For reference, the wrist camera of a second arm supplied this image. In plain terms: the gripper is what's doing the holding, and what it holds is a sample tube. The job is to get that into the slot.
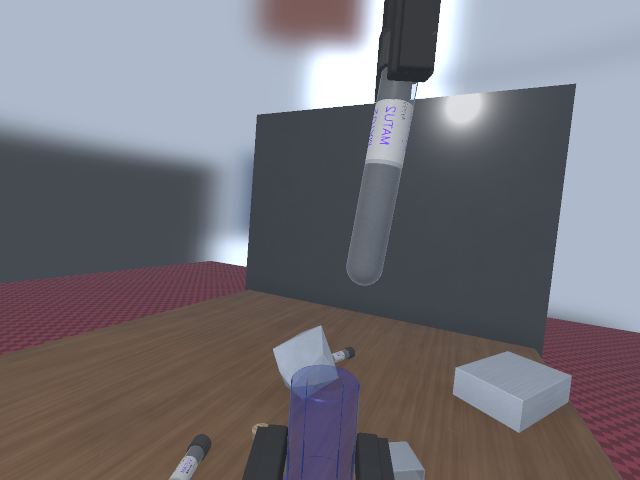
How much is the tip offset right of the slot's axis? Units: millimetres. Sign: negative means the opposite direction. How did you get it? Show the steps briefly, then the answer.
Tip at (361, 284), slot at (325, 380)
Gap along the axis ≈ 33.9 mm
Pushed straight in, it lands at (354, 379)
Its miss has a component of 29.0 px right
Scale that way ≈ 2.88 px/mm
Offset = 29.0 / 2.88 = 10.1 mm
Final answer: 10.1
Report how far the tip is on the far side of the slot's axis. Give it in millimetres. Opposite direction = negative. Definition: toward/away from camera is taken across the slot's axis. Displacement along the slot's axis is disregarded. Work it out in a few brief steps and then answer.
Tip at (361, 284), slot at (325, 380)
Gap along the axis ≈ 33.9 mm
Pushed straight in, it lands at (354, 379)
Its miss has a component of 4.4 px farther from the camera
Scale that way ≈ 1.49 px/mm
Offset = 4.4 / 1.49 = 3.0 mm
Final answer: 3.0
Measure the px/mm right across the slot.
2.9
